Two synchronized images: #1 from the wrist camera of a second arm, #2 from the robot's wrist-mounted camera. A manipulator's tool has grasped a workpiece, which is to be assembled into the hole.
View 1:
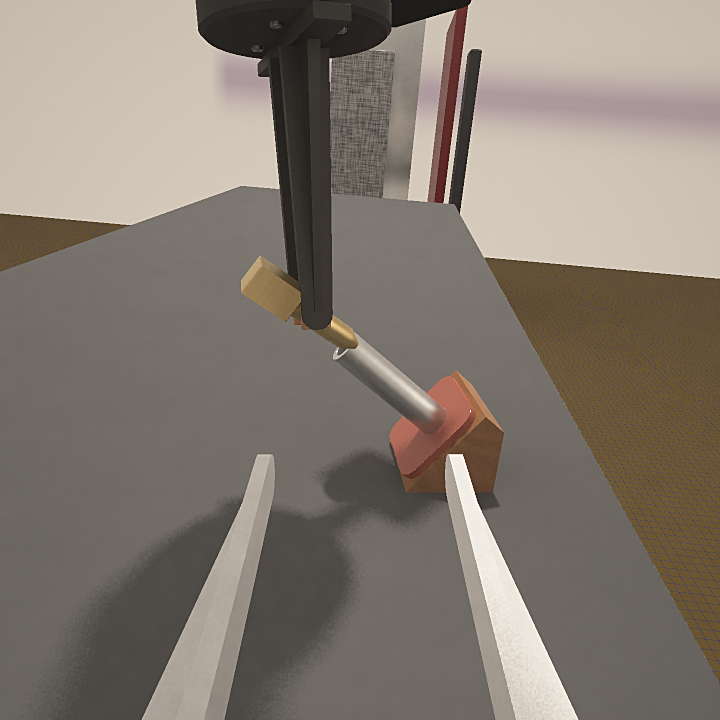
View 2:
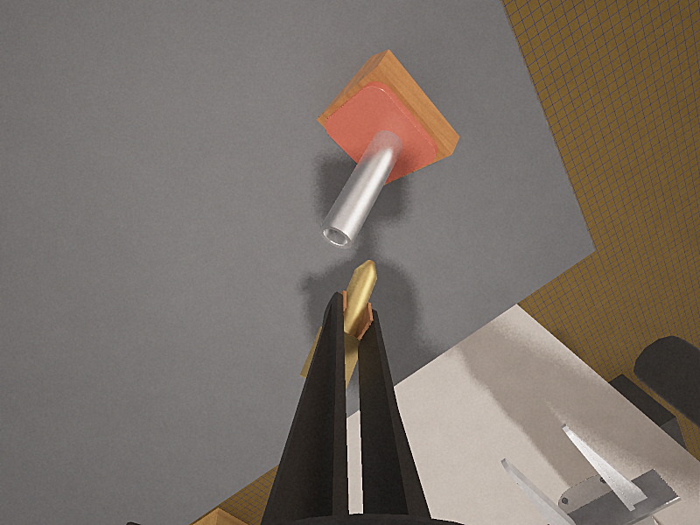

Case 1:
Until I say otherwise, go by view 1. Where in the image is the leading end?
(356, 345)
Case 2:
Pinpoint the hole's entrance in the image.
(344, 345)
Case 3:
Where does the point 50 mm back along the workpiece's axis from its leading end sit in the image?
(270, 286)
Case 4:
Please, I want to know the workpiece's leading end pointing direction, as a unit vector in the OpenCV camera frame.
[0.75, 0.51, 0.43]
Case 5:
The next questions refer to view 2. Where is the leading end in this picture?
(370, 261)
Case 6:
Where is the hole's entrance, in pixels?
(335, 237)
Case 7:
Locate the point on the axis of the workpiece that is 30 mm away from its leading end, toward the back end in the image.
(347, 319)
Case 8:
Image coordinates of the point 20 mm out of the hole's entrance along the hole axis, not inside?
(316, 271)
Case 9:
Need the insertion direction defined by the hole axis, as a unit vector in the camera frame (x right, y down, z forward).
[0.42, -0.81, 0.42]
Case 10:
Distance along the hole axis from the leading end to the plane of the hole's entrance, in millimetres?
2 mm
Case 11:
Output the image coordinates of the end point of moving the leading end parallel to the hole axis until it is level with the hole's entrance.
(372, 258)
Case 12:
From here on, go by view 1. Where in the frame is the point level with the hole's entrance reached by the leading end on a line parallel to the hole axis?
(359, 348)
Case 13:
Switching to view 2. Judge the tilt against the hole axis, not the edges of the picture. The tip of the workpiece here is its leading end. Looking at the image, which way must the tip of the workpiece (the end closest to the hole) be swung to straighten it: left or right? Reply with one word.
right
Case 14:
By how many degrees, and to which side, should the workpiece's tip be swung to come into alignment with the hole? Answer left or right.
4 degrees, right
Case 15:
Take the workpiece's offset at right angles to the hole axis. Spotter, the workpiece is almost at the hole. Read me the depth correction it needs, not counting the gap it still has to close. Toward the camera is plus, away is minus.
+1 mm
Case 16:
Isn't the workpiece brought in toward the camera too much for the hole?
No
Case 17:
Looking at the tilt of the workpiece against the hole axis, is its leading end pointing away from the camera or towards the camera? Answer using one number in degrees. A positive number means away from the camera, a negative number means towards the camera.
-6
